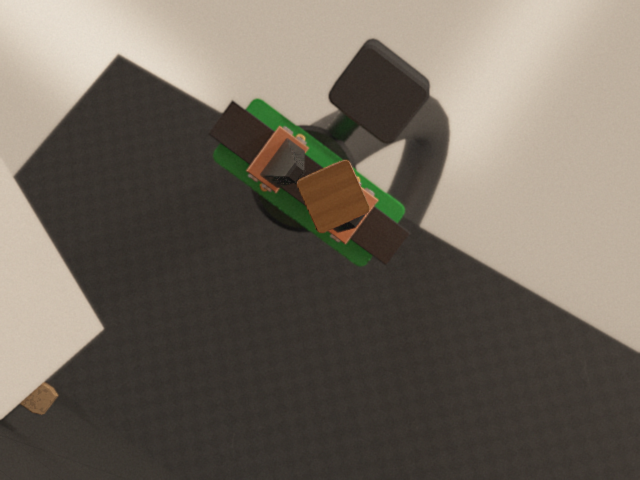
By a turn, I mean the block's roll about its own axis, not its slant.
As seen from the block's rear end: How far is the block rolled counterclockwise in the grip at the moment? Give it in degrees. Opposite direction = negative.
+29.1

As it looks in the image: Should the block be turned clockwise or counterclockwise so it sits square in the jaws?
Counterclockwise
